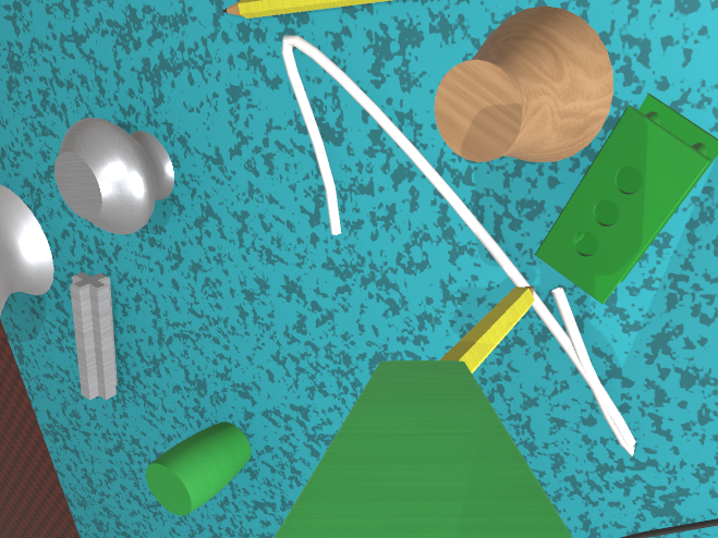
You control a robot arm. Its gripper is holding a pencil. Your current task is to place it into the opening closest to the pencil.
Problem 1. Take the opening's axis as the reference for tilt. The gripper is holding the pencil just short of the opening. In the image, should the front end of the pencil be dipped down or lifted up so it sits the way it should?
up
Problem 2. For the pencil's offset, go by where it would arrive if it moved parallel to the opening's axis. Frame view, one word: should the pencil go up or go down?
down
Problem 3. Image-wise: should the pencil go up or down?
Down
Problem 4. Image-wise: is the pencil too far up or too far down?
Too far up
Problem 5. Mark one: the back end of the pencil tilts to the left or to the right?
right
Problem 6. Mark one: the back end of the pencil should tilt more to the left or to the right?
left
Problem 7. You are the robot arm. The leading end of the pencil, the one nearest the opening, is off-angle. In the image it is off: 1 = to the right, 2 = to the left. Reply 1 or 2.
2
